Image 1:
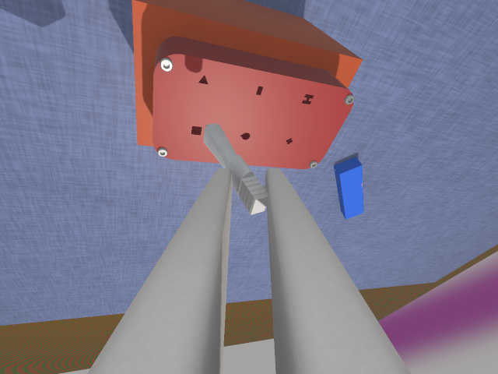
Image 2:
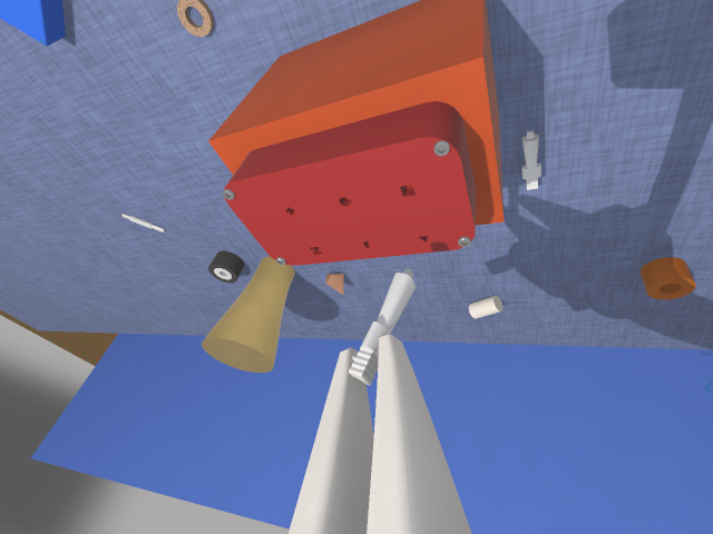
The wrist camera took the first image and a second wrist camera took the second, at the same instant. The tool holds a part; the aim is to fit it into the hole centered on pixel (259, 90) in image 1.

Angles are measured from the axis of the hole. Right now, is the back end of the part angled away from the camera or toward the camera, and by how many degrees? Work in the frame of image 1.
Away from the camera, 7 degrees
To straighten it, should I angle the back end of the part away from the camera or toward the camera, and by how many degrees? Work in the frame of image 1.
Toward the camera, 7 degrees
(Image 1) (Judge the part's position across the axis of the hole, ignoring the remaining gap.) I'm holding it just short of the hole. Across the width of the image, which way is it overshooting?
To the left.
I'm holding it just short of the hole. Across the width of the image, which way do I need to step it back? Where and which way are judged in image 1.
To the right.
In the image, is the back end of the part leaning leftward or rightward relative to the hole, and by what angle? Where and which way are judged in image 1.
Rightward, 14°
